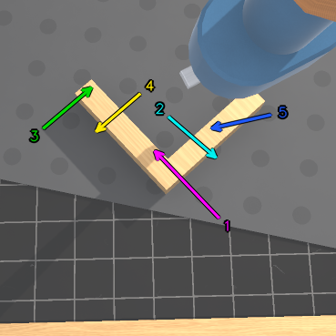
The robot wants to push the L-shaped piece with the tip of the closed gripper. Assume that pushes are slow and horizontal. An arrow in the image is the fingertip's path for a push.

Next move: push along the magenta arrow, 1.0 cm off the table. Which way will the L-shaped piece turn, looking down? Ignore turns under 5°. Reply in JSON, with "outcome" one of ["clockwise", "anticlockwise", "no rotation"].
{"outcome": "clockwise"}
